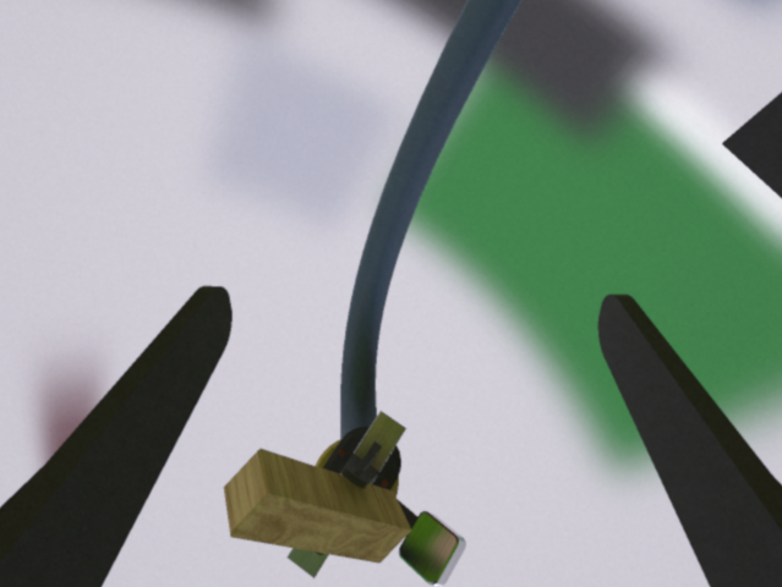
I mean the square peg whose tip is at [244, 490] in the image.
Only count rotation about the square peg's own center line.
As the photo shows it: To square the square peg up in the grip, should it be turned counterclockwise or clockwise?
counterclockwise

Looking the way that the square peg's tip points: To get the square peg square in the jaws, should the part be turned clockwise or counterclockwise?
clockwise

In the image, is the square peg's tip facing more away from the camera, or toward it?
toward

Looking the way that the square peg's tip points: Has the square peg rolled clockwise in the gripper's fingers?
no
